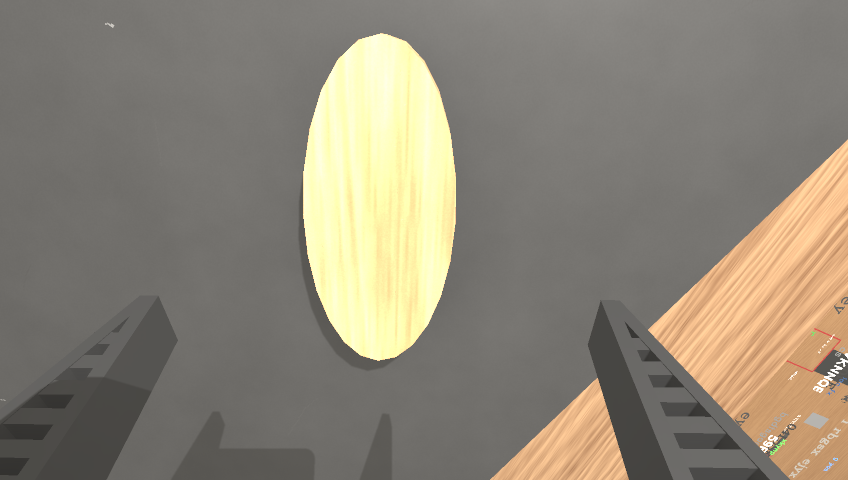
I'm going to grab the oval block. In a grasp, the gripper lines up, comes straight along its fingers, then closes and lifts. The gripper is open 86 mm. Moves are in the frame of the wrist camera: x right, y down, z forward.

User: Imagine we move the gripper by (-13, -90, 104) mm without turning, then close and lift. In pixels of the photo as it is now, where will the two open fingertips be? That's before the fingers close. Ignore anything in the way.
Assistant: (266, 59) and (475, 60)

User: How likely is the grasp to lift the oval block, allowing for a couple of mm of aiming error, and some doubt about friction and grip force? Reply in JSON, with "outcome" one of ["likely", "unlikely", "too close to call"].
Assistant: {"outcome": "too close to call"}

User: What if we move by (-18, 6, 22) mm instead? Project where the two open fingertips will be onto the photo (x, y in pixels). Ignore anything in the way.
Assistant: (139, 331) and (489, 335)

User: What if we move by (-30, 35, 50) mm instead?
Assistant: (155, 408) and (437, 411)

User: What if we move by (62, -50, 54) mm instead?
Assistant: (455, 131) and (732, 132)
